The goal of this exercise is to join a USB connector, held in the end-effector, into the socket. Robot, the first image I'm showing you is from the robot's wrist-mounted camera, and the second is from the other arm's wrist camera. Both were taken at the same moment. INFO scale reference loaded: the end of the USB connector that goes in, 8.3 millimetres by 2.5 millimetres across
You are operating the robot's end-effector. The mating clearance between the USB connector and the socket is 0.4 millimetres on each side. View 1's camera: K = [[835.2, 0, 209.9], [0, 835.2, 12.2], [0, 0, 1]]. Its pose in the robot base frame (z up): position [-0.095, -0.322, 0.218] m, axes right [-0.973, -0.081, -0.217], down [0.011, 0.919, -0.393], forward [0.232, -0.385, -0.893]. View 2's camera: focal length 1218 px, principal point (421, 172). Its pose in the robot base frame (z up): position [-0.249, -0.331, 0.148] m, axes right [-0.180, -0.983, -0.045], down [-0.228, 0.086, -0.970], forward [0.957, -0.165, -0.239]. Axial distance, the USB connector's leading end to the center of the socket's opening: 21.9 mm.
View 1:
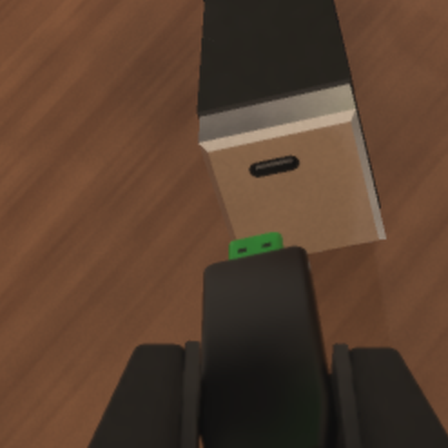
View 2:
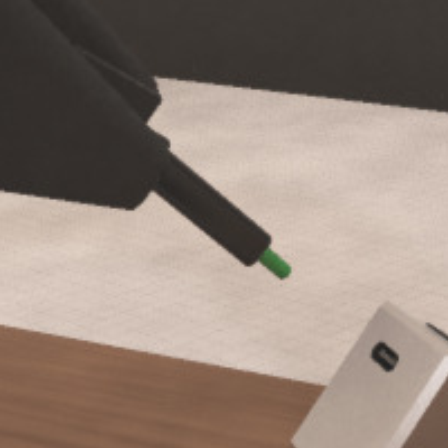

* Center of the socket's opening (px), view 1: (274, 166)
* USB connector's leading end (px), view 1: (255, 242)
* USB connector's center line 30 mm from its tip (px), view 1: (265, 389)
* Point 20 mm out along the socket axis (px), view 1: (280, 244)
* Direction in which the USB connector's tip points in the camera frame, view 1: [0.01, -0.31, 0.95]
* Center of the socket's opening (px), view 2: (384, 356)
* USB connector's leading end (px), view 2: (280, 267)
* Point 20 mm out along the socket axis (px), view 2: (285, 296)
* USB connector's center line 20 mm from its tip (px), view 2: (184, 188)
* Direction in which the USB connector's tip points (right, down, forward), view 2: [0.63, 0.61, 0.48]
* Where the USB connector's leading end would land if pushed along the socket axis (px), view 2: (387, 333)
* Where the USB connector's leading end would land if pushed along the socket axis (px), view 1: (252, 156)
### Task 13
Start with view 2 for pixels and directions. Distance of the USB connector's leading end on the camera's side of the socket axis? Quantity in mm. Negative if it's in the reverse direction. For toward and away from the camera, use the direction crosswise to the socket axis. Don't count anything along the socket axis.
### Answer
-3.0
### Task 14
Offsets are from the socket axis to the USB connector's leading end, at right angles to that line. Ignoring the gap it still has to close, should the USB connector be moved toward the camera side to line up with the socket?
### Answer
Yes
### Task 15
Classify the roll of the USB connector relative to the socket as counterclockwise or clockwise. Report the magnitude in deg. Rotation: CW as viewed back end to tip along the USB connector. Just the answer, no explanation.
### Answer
Clockwise, 1°
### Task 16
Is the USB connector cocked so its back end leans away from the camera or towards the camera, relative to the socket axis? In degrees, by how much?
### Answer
Towards, 3°
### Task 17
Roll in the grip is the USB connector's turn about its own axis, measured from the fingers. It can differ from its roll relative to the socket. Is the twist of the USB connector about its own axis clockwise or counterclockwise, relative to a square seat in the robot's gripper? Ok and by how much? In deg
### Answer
Counterclockwise, 15°
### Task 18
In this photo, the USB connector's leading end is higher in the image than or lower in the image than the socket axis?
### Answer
Higher
